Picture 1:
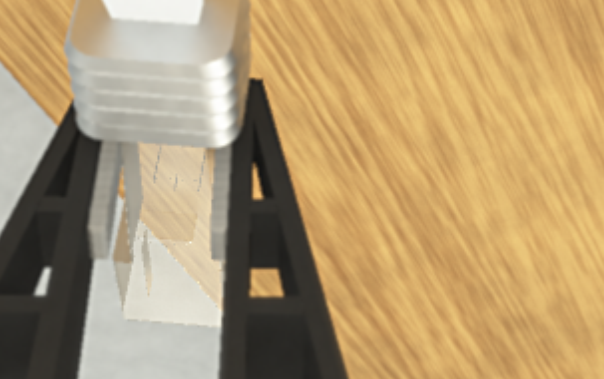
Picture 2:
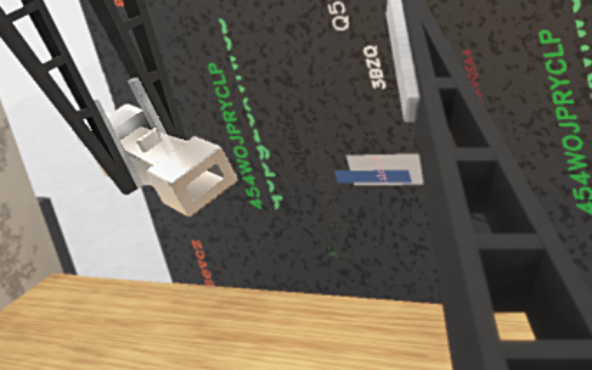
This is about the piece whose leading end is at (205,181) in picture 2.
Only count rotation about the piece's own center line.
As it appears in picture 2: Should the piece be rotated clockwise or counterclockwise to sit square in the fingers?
Clockwise

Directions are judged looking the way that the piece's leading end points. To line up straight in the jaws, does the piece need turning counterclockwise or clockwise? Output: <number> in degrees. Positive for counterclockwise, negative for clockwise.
+5.6

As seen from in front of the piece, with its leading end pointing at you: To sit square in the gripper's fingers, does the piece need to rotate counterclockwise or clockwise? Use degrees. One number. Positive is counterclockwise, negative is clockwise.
-5.6

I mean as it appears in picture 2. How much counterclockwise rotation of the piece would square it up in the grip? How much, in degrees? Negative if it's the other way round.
-5.6

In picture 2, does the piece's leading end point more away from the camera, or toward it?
Toward
